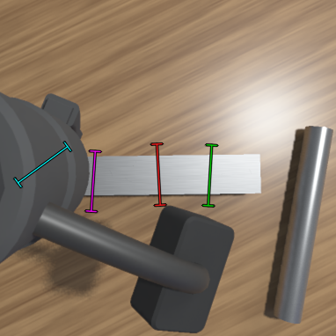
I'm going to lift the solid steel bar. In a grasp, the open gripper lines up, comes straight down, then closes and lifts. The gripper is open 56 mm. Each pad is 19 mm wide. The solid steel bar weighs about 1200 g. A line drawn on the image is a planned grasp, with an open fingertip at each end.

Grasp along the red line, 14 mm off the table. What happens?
It's held firmly, and lifts cleanly.
